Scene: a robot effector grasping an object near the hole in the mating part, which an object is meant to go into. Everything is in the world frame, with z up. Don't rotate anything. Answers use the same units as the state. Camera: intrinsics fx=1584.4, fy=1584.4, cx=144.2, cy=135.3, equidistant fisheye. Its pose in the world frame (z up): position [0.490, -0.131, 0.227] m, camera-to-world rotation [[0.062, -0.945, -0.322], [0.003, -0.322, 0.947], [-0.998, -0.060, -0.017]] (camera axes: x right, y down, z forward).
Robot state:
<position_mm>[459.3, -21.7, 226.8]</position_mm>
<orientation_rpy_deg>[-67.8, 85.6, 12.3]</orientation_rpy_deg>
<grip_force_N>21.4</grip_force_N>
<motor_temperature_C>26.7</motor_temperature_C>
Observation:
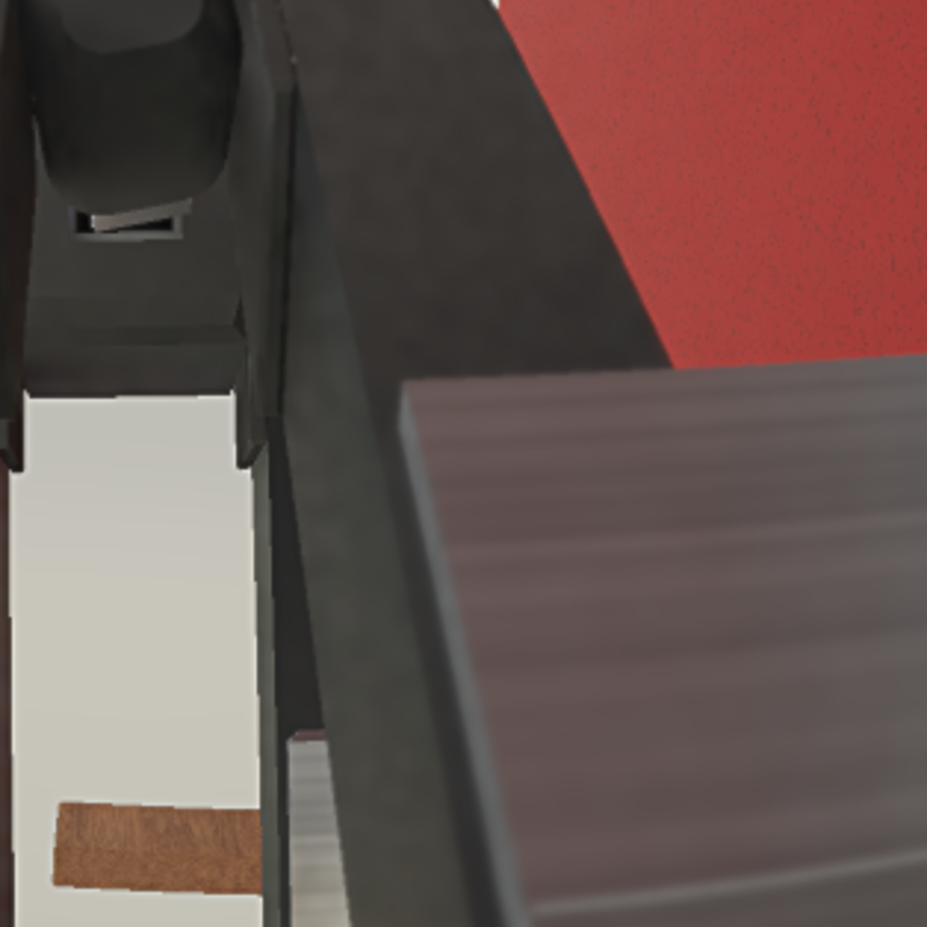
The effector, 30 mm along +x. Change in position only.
[30.0, 0.0, 0.0]
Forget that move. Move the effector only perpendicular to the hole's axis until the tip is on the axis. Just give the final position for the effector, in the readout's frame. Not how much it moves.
[460.6, -20.7, 227.7]
